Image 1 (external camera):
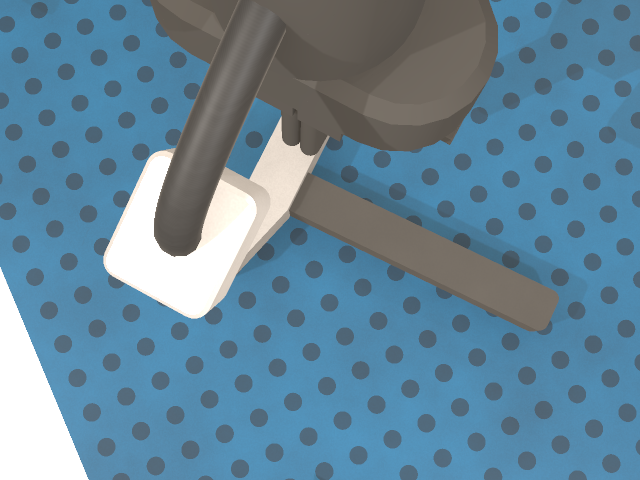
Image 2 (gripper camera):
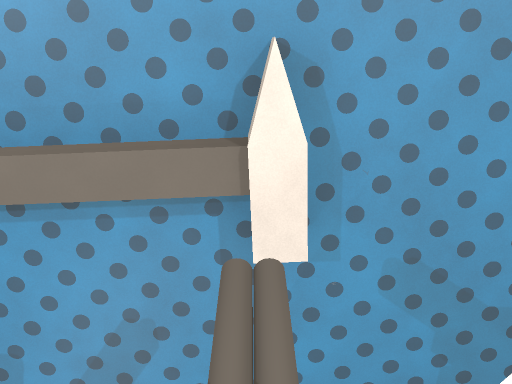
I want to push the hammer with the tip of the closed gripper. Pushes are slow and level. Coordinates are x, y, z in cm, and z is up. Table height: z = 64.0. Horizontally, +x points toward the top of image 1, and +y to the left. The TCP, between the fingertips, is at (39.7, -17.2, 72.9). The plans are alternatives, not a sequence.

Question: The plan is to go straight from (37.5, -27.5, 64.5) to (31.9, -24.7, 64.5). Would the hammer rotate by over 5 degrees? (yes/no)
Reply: yes

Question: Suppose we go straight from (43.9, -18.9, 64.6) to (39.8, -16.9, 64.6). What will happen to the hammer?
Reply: It slides along with almost no turn.

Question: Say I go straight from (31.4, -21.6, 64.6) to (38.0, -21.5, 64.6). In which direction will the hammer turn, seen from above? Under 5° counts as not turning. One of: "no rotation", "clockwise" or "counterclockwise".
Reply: counterclockwise

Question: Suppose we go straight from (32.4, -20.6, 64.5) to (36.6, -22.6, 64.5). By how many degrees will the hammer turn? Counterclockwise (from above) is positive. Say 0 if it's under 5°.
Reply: 26

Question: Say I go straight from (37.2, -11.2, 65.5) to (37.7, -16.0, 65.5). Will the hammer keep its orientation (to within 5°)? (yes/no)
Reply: no

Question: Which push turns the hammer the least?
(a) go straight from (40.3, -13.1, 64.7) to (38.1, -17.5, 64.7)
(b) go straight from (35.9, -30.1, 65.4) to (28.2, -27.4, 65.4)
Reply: (a)

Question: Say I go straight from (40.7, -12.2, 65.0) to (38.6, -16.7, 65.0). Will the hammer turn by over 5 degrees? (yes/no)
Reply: no

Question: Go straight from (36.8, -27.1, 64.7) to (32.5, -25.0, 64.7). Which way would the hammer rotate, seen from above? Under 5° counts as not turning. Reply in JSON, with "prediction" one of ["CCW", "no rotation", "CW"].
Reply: {"prediction": "CW"}

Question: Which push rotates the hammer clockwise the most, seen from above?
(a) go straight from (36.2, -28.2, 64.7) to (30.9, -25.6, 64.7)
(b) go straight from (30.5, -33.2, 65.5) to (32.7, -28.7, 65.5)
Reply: (a)

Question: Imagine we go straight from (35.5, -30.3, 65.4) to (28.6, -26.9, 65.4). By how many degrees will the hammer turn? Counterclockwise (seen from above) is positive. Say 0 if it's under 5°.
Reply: -24
